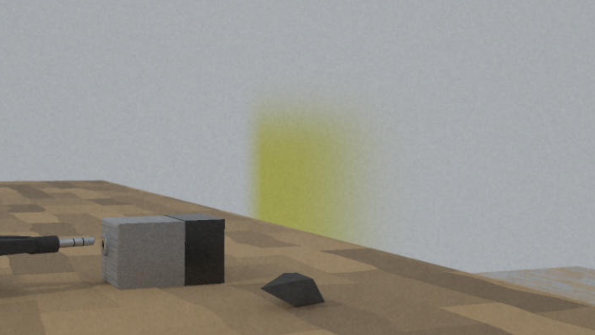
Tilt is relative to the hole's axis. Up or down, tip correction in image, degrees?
Down 2°

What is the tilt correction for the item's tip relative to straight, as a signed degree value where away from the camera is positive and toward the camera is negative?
-16°

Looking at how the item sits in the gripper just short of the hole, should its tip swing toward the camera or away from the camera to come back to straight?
Its tip should swing 16° toward the camera.

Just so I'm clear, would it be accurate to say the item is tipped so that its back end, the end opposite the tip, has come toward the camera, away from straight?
Yes

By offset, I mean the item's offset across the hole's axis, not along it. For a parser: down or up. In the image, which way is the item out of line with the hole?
up
